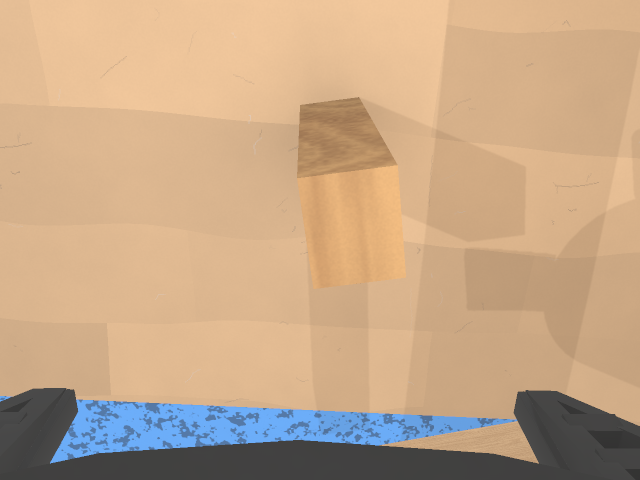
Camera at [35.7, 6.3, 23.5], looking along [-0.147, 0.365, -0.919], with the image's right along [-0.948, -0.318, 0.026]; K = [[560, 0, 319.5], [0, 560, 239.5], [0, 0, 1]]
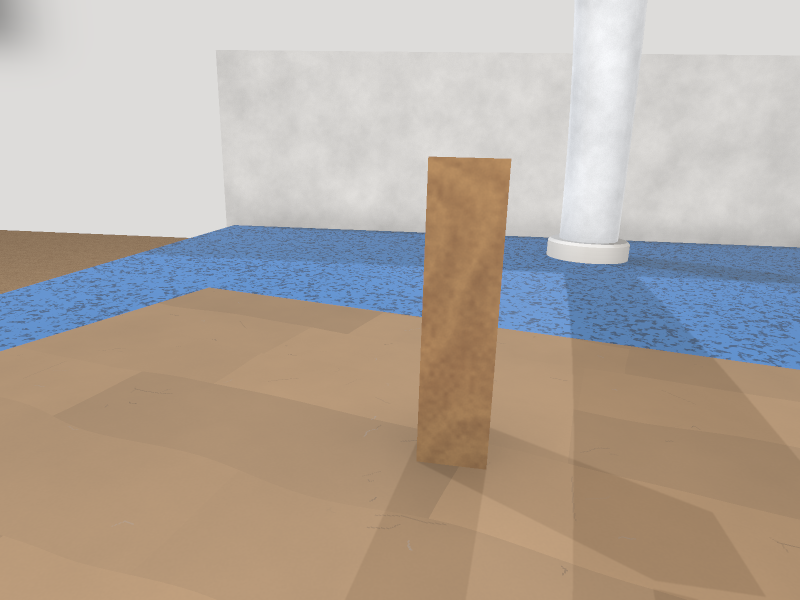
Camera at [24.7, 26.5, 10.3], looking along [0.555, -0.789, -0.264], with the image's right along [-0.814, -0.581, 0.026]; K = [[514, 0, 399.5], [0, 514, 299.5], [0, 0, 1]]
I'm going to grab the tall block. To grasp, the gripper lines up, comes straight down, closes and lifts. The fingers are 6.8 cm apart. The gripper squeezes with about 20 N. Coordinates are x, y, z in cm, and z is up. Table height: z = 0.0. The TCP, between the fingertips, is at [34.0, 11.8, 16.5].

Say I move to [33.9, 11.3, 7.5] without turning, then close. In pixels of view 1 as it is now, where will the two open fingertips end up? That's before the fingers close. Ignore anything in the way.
[197, 188] and [423, 192]

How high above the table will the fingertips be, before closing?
7.5 cm

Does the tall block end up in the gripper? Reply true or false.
true

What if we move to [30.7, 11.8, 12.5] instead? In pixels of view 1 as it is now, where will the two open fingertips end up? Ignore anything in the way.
[289, 320] and [583, 322]
